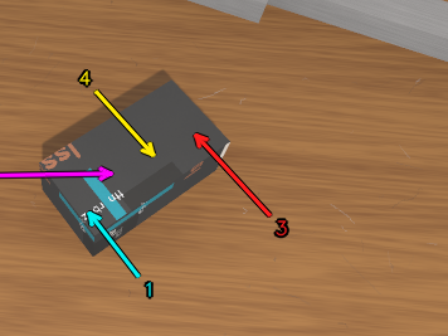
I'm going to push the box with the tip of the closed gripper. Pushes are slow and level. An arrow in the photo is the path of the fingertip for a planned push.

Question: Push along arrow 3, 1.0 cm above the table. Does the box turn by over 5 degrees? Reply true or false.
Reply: true
